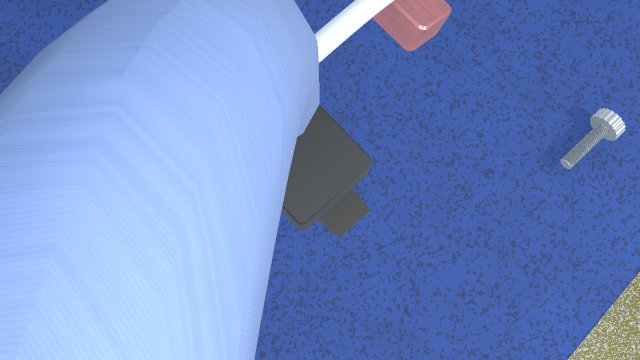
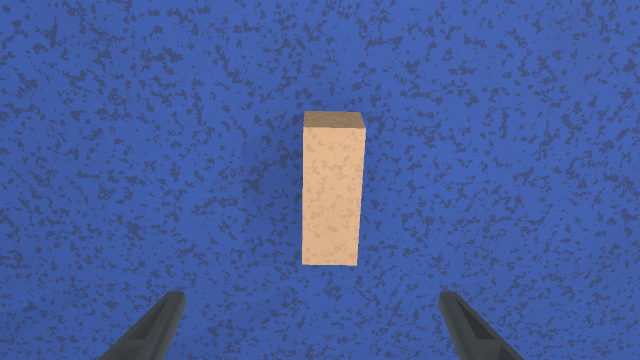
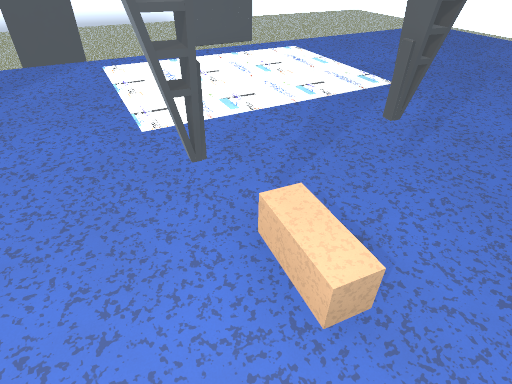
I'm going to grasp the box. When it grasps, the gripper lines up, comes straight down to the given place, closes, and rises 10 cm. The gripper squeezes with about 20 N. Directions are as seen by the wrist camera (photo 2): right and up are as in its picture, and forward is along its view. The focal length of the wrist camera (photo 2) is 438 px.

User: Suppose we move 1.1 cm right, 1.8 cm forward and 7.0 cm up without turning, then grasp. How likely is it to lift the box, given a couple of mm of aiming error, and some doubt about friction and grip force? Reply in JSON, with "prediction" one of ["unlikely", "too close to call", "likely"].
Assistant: {"prediction": "too close to call"}
